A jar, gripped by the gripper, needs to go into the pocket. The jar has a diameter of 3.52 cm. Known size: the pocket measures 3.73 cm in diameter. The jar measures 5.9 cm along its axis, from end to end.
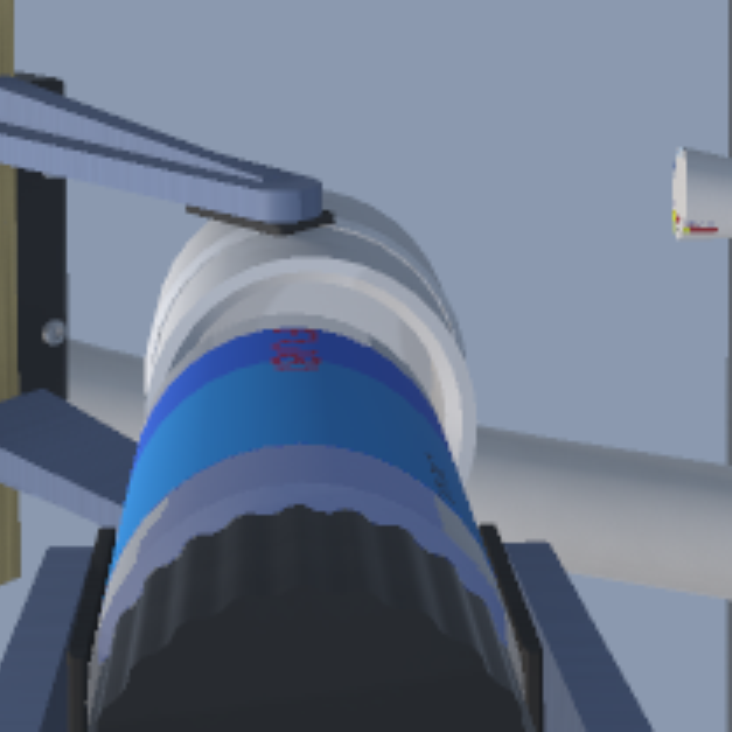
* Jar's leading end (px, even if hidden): (291, 461)
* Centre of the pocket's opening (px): (310, 423)
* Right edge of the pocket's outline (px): (447, 412)
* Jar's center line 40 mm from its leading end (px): (303, 668)
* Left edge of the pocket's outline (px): (174, 434)
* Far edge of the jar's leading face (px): (302, 597)
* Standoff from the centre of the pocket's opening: 27.5 mm
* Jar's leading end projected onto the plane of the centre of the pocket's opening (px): (286, 373)

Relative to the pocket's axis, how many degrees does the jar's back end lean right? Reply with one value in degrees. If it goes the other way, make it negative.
0.0

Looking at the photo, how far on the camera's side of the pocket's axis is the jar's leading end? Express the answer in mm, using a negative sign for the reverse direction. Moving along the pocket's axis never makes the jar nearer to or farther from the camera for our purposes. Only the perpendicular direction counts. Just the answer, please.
7.0
